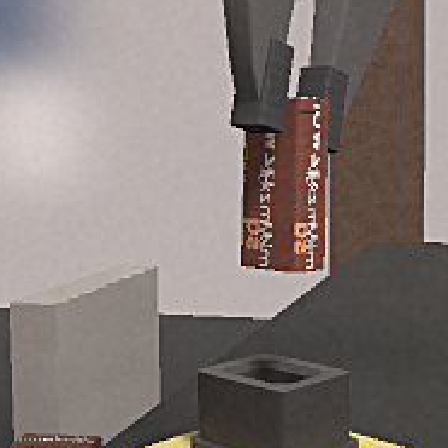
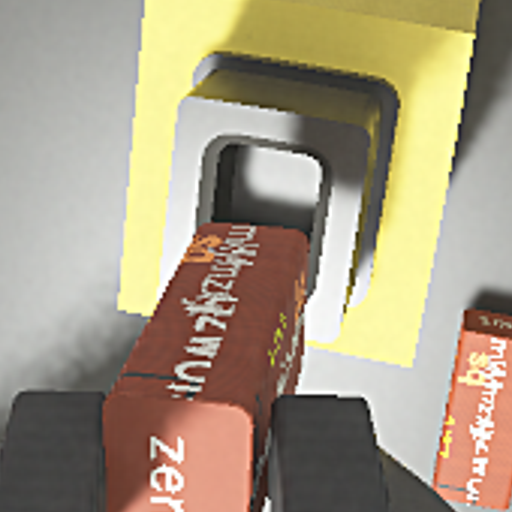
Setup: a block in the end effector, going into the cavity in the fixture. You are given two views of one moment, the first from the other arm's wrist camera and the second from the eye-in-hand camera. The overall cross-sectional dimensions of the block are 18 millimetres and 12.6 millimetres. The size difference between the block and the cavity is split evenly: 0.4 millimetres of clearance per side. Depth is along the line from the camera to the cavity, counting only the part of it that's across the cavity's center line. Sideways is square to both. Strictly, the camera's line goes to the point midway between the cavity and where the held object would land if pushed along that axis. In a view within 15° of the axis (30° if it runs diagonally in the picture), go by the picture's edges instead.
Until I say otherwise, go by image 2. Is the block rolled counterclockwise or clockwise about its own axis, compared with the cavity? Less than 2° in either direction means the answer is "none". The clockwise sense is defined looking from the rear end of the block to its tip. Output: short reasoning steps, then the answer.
Across its tip, its midline runs from (194, 295) to (306, 305)
Matched to the cavity, that would run from (194, 290) to (306, 310)
So it's rolled about 5° counterclockwise
Answer: Counterclockwise
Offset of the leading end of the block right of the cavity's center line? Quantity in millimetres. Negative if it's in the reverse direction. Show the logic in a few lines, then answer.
Tip at (250, 300), cavity at (260, 221)
Gap along the axis ≈ 25.0 mm
Pushed straight in, it lands at (287, 227)
Its miss has a component of 26.8 px right
Scale that way ≈ 7.82 px/mm
Offset = 26.8 / 7.82 = 3.4 mm
Answer: 3.4
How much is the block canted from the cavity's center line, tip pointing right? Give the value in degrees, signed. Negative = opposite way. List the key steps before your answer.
Tip at (250, 300)
30 mm back along its center line: (200, 430)
If it were straight, that would be at (187, 423)
The difference has a component of 14.5 px right
At about 10.98 px/mm, that's 14.5 / 10.98 = 1.3 mm
Its rear end leans asin(1.3 / 30) = 2° that way, so its tip points left
Answer: -2
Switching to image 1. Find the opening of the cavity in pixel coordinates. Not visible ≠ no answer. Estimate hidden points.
(273, 371)
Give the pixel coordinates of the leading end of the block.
(282, 267)
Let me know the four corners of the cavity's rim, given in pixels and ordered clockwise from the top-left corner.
(226, 369), (264, 359), (320, 372), (282, 383)
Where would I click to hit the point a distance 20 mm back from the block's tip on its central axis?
(284, 185)
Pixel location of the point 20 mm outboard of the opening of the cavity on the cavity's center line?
(272, 289)
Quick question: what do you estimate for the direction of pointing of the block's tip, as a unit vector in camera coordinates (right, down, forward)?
[-0.03, 1.00, 0.07]
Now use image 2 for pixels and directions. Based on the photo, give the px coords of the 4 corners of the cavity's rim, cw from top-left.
(217, 143), (321, 162), (301, 297), (201, 278)
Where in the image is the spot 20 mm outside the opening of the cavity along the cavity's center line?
(228, 277)
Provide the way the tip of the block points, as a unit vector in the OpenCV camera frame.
[0.20, -0.53, 0.82]
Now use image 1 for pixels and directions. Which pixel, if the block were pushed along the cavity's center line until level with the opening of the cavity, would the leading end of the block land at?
(283, 368)
